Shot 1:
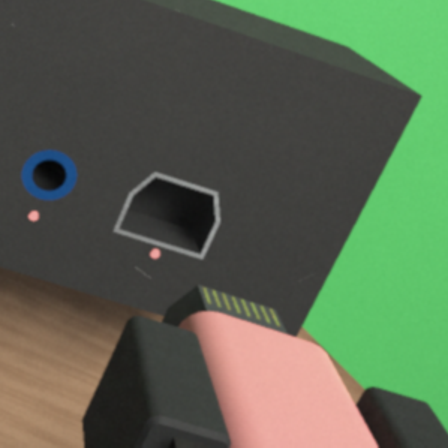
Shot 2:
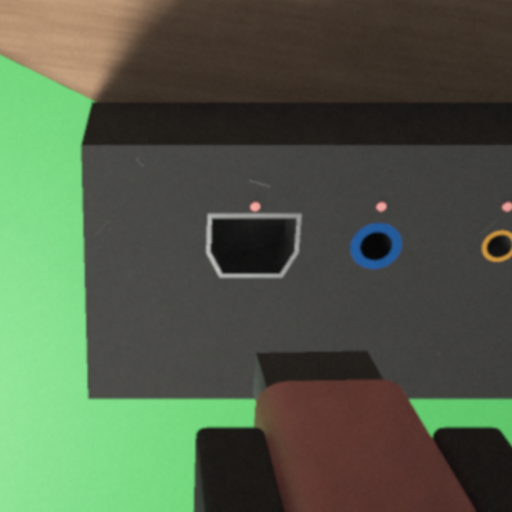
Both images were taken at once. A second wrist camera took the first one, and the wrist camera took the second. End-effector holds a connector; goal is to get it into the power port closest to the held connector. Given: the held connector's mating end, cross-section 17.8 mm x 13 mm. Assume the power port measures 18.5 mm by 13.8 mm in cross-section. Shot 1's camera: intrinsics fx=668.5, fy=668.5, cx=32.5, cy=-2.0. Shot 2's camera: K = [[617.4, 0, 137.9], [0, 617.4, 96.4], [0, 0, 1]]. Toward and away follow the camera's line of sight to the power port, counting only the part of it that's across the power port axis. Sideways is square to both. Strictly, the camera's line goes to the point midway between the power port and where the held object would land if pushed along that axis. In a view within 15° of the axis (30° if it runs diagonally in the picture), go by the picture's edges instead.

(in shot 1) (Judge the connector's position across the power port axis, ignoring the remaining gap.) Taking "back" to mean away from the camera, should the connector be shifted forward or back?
back

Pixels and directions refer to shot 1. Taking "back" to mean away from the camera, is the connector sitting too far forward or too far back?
too far forward
